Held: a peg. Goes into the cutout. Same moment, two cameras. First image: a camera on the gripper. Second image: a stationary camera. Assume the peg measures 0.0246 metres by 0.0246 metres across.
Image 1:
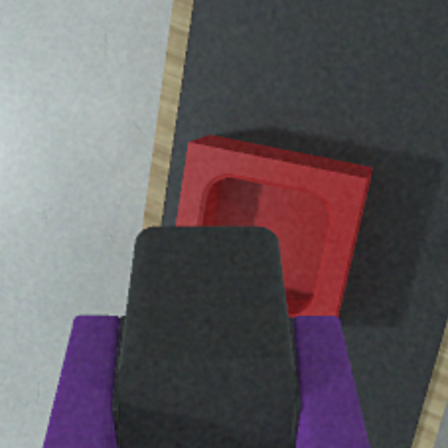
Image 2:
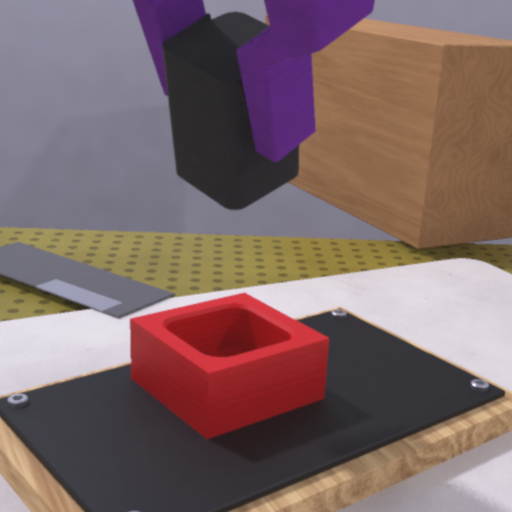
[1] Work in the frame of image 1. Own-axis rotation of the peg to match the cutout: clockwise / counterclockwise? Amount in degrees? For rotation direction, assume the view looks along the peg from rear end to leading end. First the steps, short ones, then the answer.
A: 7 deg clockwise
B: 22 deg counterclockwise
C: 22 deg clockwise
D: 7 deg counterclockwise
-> Across its leading end, its midline runs from (136, 287) to (276, 287)
Matched to the cutout, that would run from (137, 280) to (275, 294)
So it's rolled about 7° counterclockwise
So: A
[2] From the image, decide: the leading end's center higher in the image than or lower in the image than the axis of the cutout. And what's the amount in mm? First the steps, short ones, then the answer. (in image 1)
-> Leading end at (206, 287), cutout at (259, 248)
Gap along the axis ≈ 43.3 mm
Pushed straight in, it lands at (255, 237)
Its miss has a component of 10.3 px up in the image
Scale that way ≈ 4.42 px/mm
Offset = 10.3 / 4.42 = 2.3 mm
So: higher, 2.3 mm
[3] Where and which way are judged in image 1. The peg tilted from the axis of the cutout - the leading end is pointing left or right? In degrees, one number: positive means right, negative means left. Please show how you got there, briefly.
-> Leading end at (206, 287)
30 mm back along its center line: (206, 401)
If it were straight, that would be at (154, 340)
The difference has a component of 46.3 px right
At about 6.64 px/mm, that's 46.3 / 6.64 = 7.0 mm
Its rear end leans asin(7.0 / 30) = 13° that way, so its leading end points left
So: -13
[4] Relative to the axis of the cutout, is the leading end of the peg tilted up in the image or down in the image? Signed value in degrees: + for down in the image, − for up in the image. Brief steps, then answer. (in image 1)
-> Leading end at (206, 287)
30 mm back along its center line: (206, 401)
If it were straight, that would be at (154, 340)
The difference has a component of 63.0 px down in the image
At about 6.43 px/mm, that's 63.0 / 6.43 = 9.8 mm
Its rear end leans asin(9.8 / 30) = 19° that way, so its leading end points up in the image
So: -19
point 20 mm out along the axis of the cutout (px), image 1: (240, 269)
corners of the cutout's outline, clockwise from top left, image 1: (209, 173), (334, 199), (307, 321), (189, 293)
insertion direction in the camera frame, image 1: [0.25, -0.32, 0.91]
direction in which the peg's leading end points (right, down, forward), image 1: [0.00, -0.62, 0.78]
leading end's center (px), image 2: (237, 171)
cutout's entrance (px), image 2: (228, 328)
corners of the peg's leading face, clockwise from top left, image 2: (170, 170), (240, 132), (304, 171), (234, 214)
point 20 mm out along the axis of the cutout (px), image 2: (230, 259)
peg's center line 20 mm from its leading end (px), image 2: (234, 102)
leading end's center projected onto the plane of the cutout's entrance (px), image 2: (232, 324)
